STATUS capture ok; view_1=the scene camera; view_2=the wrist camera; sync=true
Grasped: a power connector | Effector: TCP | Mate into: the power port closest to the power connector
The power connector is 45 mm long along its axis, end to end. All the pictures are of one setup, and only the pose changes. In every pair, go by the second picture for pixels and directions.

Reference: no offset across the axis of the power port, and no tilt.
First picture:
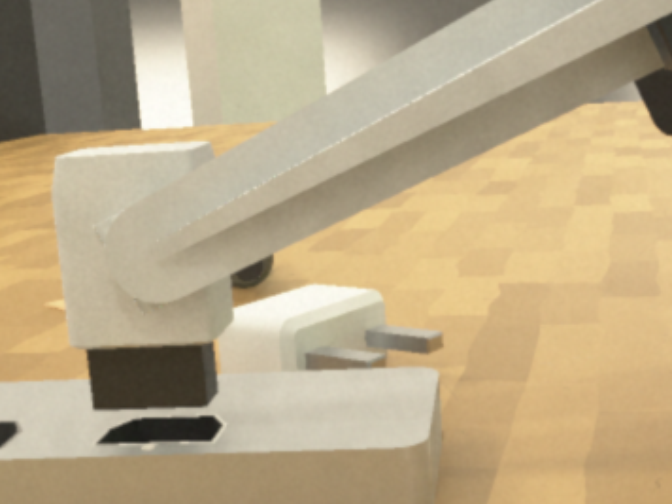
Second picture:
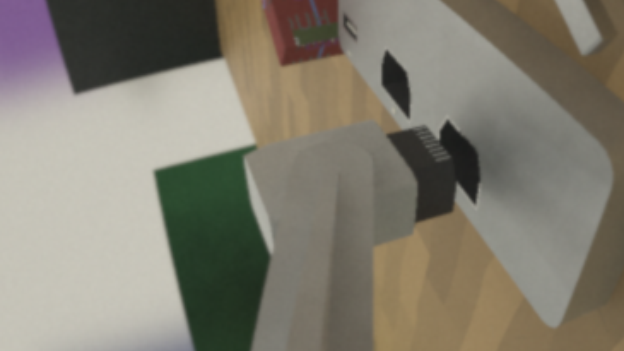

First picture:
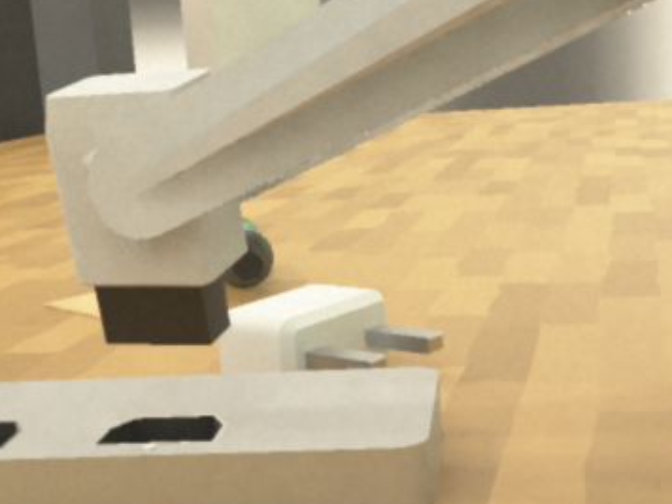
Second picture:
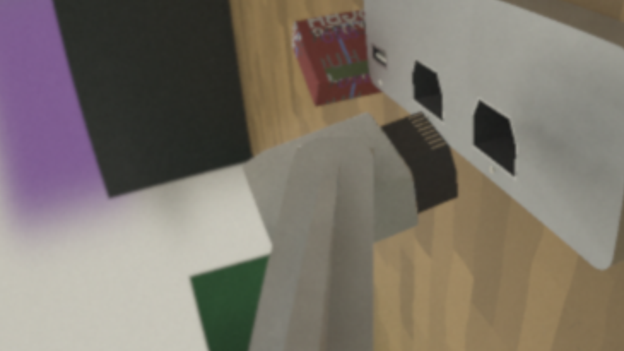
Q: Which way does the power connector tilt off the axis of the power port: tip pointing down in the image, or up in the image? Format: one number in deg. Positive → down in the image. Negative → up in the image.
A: -7
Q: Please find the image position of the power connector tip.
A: [437, 149]
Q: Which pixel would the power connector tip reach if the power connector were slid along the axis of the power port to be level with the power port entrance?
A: [501, 133]
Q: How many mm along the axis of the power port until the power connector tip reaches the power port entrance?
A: 18.1 mm

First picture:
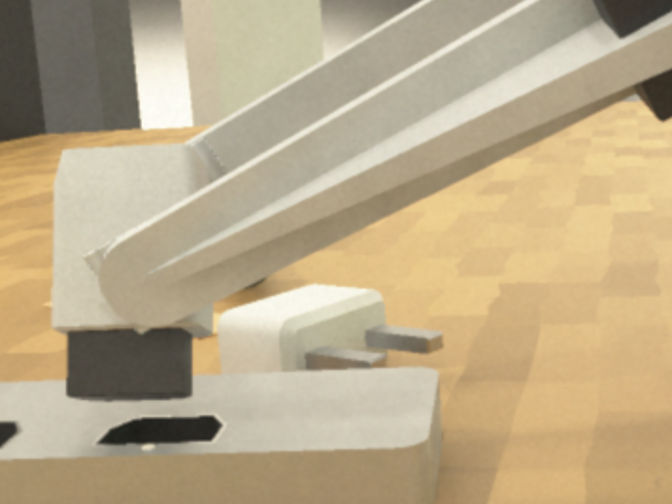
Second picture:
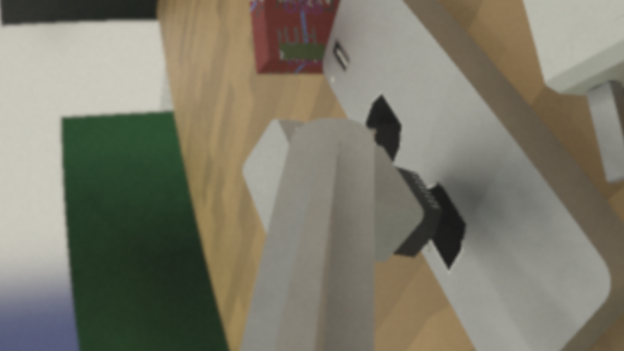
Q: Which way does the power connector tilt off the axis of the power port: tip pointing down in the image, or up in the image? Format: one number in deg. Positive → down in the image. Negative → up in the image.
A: 13
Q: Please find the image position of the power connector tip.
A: [414, 210]
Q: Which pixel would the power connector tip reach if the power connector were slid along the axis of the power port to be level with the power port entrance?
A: [433, 208]
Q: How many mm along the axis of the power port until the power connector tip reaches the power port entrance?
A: 6.1 mm
